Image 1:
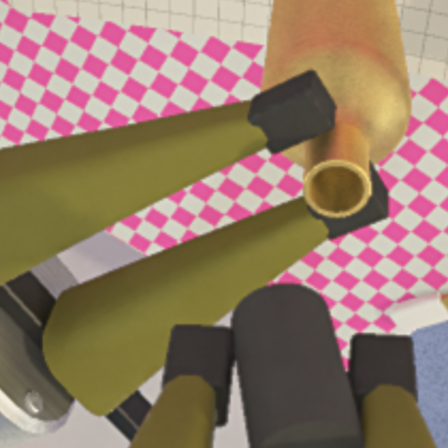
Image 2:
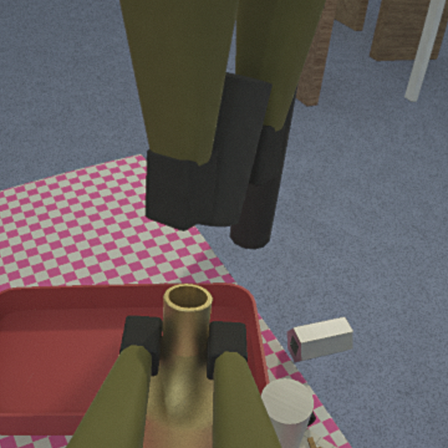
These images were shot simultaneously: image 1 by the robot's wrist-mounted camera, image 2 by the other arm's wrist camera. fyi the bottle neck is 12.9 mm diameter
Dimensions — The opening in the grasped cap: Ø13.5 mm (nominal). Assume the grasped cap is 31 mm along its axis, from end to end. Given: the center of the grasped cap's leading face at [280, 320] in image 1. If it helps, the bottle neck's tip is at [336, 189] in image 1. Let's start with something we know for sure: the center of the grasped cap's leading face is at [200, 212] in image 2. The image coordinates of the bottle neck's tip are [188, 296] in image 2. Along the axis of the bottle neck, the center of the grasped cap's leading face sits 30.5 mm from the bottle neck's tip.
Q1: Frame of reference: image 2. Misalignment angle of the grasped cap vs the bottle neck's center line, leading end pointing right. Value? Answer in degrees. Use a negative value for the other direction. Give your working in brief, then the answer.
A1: Leading end at [200, 212]
30 mm back along its center line: [230, 78]
If it were straight, that would be at [212, 78]
The difference has a component of 18.4 px right
At about 5.03 px/mm, that's 18.4 / 5.03 = 3.7 mm
Its back end leans asin(3.7 / 30) = 7° that way, so its leading end points left
Answer: -7
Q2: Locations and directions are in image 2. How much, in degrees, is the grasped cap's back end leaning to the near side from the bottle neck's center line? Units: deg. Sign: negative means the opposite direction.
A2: -8
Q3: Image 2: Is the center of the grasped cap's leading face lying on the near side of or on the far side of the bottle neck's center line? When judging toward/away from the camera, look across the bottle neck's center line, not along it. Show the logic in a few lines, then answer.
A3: Image 2: leading end at [200, 212], bottle neck at [188, 296]
Image 1: leading end at [280, 320], bottle neck at [336, 189]
Let g be the gap along the axis, d the offset away from image 2's camera, and s the offset to the right in image 2
s ≈ 1.4 mm
In image 2 it looks 18.6 mm out along the axis: 0.83 g + 0.56 d = 18.6
In image 1 it looks -9.7 mm across the axis (right is positive): 0.89 d + 0.46 s = -9.7
Solving: g = 30.3 mm, d = -11.6 mm
Answer: near side
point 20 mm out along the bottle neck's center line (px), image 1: [337, 251]
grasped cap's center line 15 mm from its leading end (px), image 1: [293, 383]
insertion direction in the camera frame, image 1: [0.03, -0.69, 0.72]
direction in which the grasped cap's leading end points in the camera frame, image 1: [-0.15, -0.71, 0.69]
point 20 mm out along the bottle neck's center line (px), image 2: [193, 230]
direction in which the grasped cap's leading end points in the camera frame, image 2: [-0.20, 0.83, 0.52]
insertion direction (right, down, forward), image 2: [-0.07, 0.77, 0.64]
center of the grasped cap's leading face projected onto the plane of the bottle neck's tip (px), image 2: [191, 323]
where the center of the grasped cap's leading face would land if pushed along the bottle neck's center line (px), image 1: [286, 219]
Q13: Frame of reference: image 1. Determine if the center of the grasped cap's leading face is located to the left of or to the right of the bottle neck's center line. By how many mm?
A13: 9.4 mm left
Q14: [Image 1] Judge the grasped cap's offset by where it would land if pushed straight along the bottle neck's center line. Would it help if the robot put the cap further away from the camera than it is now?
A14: No
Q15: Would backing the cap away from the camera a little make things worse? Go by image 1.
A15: Yes
